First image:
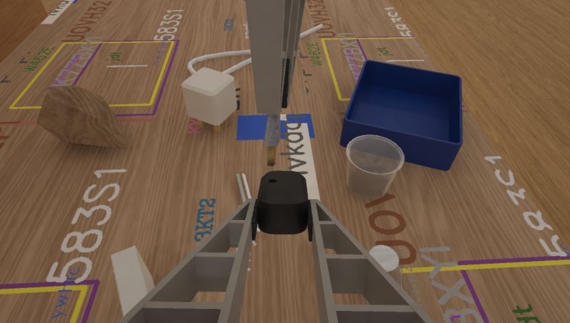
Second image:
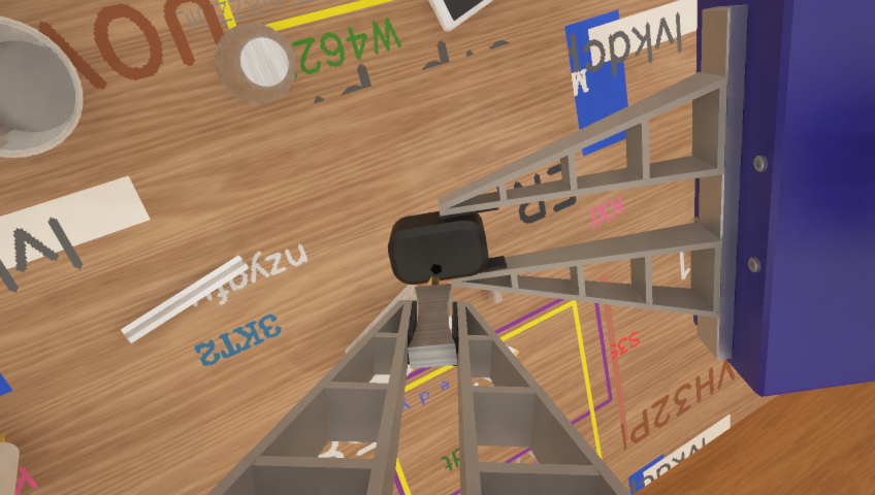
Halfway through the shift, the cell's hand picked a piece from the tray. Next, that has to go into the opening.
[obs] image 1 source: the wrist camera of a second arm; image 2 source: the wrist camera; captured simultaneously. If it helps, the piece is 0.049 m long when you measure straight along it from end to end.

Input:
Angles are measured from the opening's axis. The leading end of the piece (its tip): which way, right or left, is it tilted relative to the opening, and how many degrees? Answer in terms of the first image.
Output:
Left, 4.1°

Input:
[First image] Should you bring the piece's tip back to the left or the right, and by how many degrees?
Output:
The right, 4.1°

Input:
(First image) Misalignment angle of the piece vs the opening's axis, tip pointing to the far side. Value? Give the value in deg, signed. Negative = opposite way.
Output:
+1.2

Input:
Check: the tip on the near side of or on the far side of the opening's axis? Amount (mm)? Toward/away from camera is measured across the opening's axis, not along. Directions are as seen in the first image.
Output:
0.7 mm to the far side
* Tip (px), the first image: (270, 164)
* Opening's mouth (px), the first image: (272, 180)
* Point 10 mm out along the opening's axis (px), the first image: (272, 159)
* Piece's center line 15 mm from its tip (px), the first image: (272, 131)
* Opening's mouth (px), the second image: (436, 269)
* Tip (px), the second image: (434, 281)
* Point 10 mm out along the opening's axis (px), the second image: (436, 282)
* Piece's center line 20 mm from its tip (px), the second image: (433, 306)
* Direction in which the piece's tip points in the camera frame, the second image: [0.00, -0.32, 0.95]
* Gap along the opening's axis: 7.3 mm
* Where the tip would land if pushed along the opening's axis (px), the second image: (434, 271)
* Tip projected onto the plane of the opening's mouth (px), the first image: (270, 180)
